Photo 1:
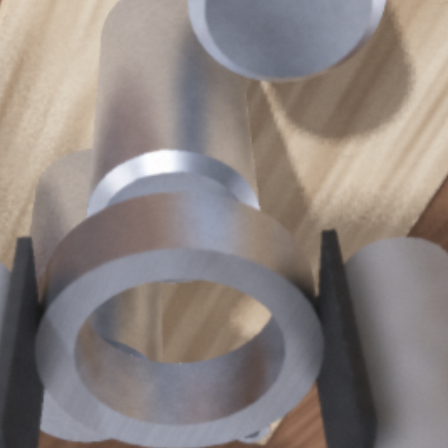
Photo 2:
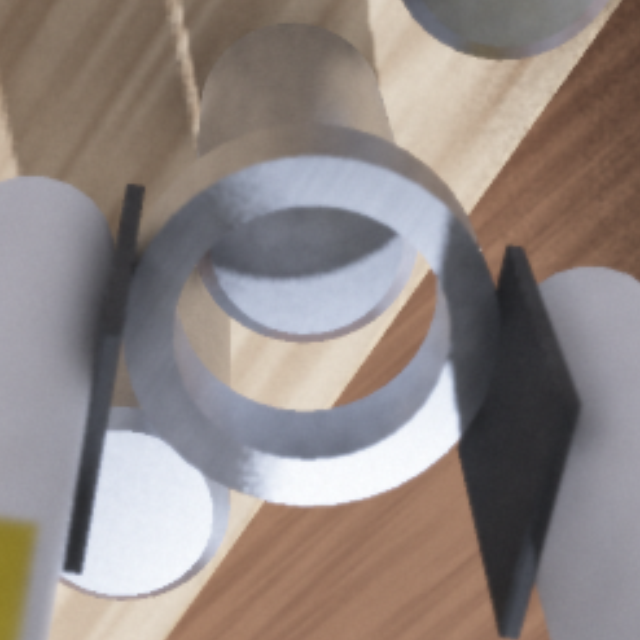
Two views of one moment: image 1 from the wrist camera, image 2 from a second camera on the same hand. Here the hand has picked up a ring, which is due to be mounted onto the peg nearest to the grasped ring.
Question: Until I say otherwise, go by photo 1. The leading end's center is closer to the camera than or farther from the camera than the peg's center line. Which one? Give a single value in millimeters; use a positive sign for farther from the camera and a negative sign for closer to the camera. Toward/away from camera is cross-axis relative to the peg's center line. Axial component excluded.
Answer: 0.0
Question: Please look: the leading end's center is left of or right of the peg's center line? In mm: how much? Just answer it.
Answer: Right, 0.3 mm
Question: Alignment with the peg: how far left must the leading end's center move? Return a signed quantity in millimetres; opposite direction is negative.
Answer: 0.3
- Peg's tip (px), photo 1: (173,228)
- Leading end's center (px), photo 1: (178,294)
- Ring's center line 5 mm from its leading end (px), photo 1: (179,332)
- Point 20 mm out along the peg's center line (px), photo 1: (176,374)
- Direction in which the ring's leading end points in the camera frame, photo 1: [-0.03, -0.58, 0.81]
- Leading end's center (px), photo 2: (307,292)
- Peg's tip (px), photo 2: (306,245)
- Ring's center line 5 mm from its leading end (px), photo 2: (310,318)
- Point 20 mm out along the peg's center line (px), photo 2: (318,350)
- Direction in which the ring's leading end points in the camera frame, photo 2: [-0.01, -0.28, 0.96]
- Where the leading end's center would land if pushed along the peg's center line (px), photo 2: (302,244)
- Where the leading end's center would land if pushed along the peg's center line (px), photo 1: (177,228)
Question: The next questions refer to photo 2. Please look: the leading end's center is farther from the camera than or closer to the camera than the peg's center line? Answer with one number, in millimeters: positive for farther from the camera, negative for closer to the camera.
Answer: -0.1
